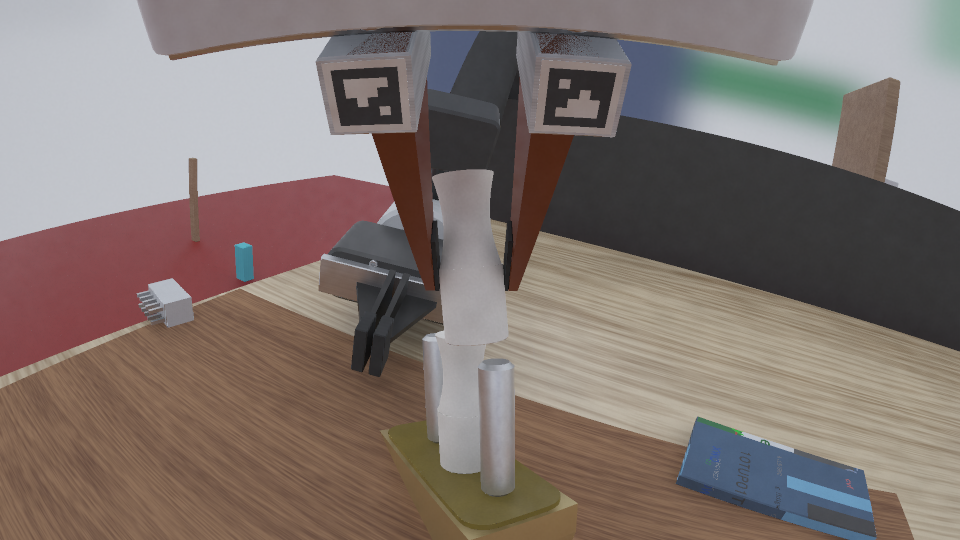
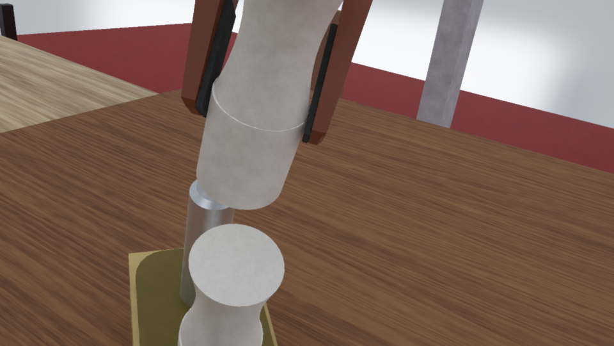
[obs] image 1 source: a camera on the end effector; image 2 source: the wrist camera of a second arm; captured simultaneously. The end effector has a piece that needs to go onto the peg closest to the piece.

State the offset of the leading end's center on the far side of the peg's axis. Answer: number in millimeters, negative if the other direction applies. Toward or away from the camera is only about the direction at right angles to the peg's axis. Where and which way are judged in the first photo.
1.3
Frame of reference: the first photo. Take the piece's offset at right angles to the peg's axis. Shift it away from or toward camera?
Toward
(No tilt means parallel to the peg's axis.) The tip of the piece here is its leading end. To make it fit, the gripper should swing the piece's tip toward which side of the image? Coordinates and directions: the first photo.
Left
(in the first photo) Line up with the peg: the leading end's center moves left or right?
Right
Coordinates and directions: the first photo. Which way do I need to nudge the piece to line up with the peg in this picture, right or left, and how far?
Right, 5.9 mm
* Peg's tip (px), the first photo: (496, 361)
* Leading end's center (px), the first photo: (477, 339)
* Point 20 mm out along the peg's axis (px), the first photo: (494, 299)
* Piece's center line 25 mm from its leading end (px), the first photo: (470, 260)
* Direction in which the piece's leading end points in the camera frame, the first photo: [0.09, 0.99, 0.06]
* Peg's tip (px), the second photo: (214, 187)
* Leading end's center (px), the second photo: (240, 177)
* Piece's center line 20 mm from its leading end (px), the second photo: (259, 109)
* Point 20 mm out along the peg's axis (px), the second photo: (223, 123)
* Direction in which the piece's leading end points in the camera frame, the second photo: [-0.28, 0.70, 0.65]
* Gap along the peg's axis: 7.2 mm
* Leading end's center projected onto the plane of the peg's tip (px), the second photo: (236, 198)
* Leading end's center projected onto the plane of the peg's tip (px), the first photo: (477, 361)
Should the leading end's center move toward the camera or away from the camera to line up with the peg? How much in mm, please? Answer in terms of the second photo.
2.3 mm away
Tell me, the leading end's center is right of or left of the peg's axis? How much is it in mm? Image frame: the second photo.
5.5 mm right
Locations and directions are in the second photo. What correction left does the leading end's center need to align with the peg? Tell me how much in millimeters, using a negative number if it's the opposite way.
5.5
